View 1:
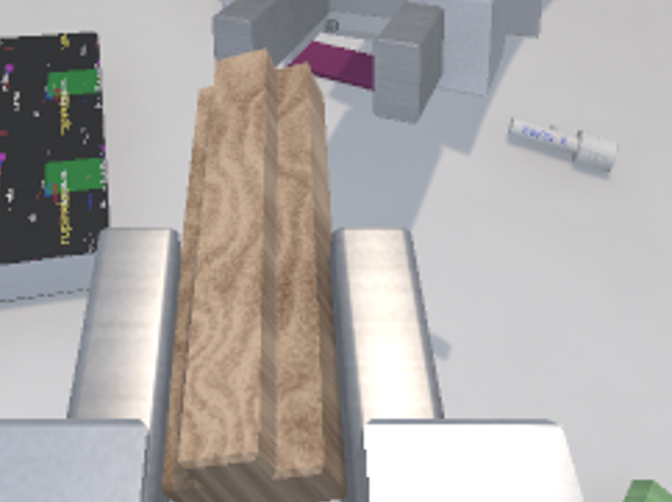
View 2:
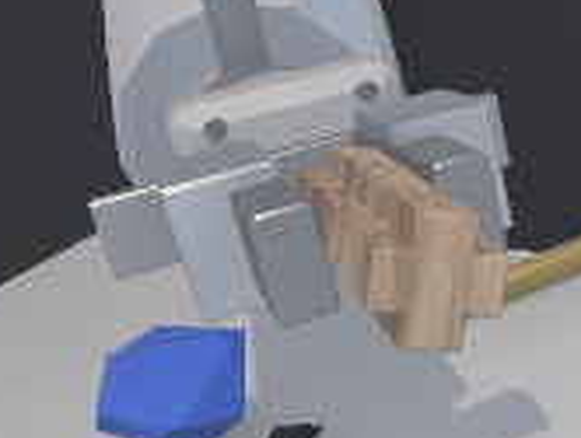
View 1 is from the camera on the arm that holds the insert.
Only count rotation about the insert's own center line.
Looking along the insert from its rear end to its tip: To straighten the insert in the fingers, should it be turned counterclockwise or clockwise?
Clockwise
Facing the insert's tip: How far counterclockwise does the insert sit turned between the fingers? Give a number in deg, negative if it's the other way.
-21
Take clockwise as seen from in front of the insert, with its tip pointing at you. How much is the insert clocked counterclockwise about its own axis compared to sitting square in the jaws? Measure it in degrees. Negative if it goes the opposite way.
-21
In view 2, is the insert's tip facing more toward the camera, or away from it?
Toward
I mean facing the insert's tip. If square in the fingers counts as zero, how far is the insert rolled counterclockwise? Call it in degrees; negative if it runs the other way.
-21
